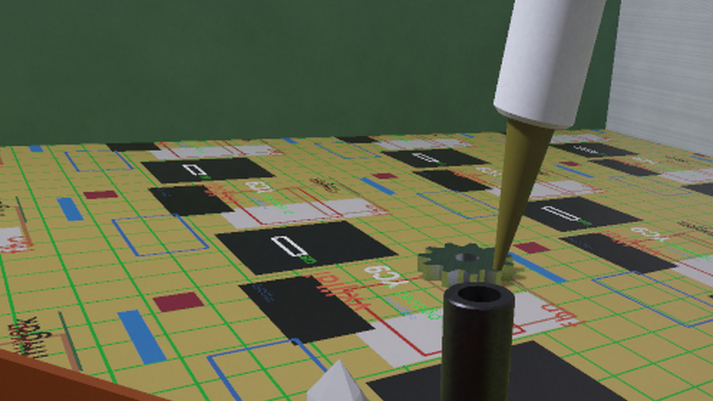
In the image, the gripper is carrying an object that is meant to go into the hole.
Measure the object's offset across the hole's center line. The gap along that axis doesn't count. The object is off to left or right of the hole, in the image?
Right
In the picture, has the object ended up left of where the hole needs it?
No
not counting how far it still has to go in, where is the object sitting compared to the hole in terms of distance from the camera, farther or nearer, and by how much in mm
nearer, 10.3 mm
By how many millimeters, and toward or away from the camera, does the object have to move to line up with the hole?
10.3 mm away from the camera.
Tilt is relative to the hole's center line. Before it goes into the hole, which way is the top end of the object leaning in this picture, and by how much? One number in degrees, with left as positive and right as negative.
-9°
